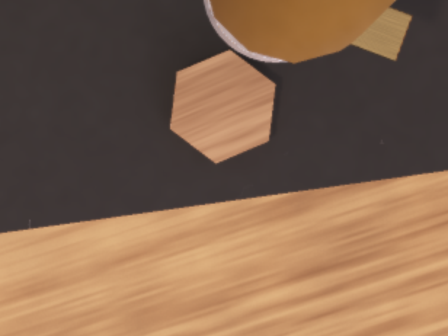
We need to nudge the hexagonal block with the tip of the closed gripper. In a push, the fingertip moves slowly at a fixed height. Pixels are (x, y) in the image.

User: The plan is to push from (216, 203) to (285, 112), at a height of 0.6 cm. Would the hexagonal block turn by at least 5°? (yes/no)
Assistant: yes
